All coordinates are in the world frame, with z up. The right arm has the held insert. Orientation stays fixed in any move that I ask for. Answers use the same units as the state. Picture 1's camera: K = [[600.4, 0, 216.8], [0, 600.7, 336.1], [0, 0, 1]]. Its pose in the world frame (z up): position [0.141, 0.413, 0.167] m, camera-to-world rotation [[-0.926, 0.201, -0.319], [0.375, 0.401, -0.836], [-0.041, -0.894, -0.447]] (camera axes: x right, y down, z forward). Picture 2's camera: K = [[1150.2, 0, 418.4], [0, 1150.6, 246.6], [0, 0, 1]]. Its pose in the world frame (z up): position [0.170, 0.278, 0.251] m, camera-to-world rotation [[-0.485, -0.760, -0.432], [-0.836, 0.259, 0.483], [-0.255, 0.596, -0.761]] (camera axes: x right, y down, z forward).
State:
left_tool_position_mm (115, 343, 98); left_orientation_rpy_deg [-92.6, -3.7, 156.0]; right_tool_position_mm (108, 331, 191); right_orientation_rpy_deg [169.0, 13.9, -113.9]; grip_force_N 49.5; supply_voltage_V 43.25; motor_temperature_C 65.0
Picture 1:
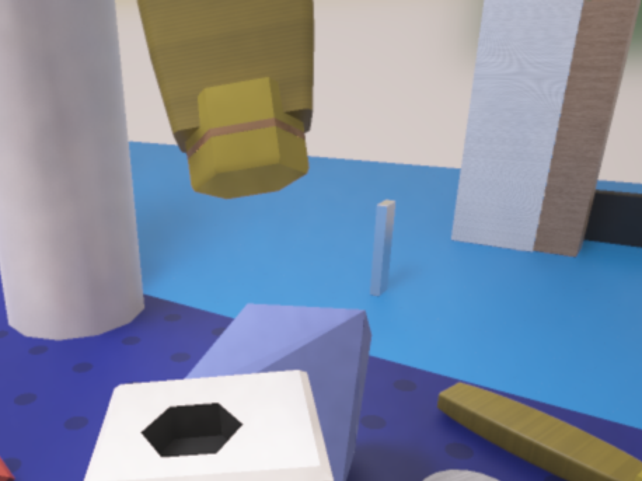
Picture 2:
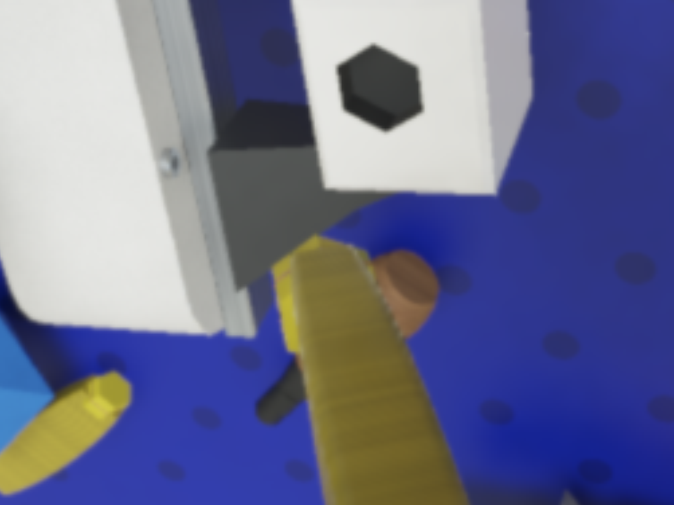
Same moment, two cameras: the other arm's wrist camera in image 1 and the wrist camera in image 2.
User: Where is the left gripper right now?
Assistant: (115, 343, 98)
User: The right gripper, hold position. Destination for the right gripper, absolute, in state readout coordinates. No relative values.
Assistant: (108, 331, 191)
